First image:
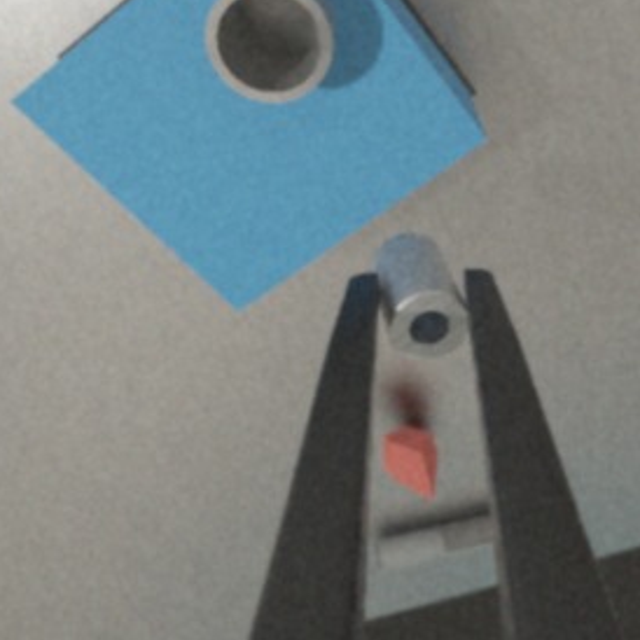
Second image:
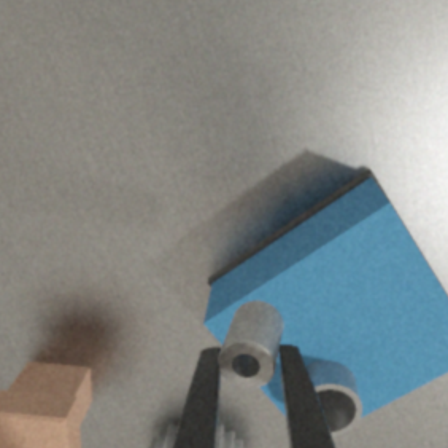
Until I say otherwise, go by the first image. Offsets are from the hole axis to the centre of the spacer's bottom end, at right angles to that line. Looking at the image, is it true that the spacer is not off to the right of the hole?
No
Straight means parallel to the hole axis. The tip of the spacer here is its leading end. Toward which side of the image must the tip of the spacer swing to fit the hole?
Right
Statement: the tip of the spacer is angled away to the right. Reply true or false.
false
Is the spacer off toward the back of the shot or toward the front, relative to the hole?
Toward the back
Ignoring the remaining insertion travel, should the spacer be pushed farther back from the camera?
No.
